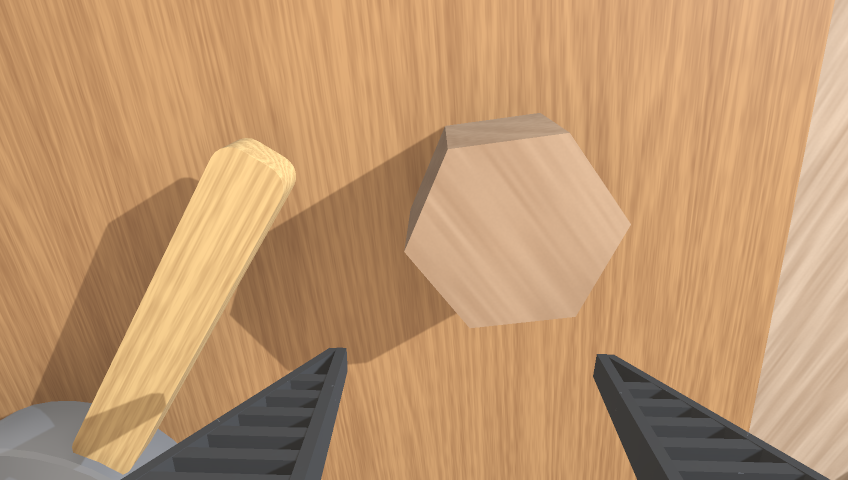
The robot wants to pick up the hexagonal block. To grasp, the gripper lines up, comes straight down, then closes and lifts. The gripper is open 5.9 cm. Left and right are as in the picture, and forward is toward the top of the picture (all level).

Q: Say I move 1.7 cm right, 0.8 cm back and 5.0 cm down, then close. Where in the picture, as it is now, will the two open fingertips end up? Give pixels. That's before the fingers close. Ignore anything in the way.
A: (422, 291) and (597, 294)

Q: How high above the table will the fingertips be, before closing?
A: 1.6 cm

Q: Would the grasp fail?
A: Yes.
